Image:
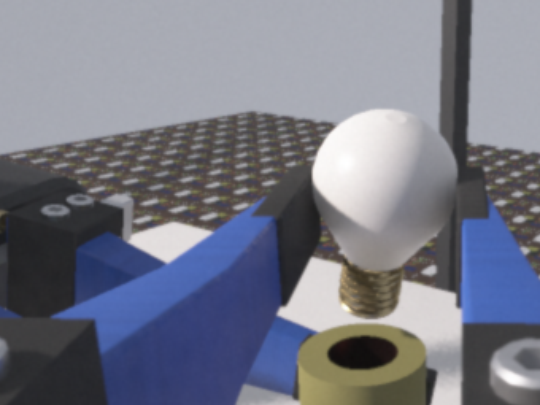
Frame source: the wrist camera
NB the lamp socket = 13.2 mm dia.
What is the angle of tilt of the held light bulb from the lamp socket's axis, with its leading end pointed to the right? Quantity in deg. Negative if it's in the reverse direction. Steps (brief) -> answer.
Leading end at (368, 300)
30 mm back along its center line: (388, 167)
If it were straight, that would be at (366, 149)
The difference has a component of 20.6 px to the right
At about 5.68 px/mm, that's 20.6 / 5.68 = 3.6 mm
Its back end leans asin(3.6 / 30) = 7° that way, so its leading end points to the left
=> -7

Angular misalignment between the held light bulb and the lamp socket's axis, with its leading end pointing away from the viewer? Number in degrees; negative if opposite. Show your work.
If it were straight, the held light bulb would be seen about 65° from end-on
It's seen about 50° from end-on
Its back end leans 65 - 50 = 15° toward the viewer, so its leading end points away from the viewer
=> 15

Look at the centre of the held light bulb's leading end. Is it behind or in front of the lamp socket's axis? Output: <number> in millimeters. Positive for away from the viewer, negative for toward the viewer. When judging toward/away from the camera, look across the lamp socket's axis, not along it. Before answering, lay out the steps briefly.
Leading end at (368, 300), lamp socket at (362, 352)
Gap along the axis ≈ 6.5 mm
Pushed straight in, it lands at (368, 330)
Its miss has a component of 21.4 px away from the viewer
Scale that way ≈ 2.51 px/mm
Offset = 21.4 / 2.51 = 8.5 mm
=> 8.5

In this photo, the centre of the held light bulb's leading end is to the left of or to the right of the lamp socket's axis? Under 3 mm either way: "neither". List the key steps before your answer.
Leading end at (368, 300), lamp socket at (362, 352)
Gap along the axis ≈ 6.5 mm
Pushed straight in, it lands at (368, 330)
Its miss has a component of 5.9 px to the right
Scale that way ≈ 5.28 px/mm
Offset = 5.9 / 5.28 = 1.1 mm
=> neither

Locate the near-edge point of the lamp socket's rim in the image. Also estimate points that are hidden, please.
(362, 370)

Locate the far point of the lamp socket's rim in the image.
(362, 335)

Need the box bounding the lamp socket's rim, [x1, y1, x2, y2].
[326, 335, 398, 370]

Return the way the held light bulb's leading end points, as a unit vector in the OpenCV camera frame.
[-0.18, 0.83, 0.52]

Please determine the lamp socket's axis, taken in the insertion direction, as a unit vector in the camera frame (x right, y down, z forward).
[-0.03, 0.95, 0.31]
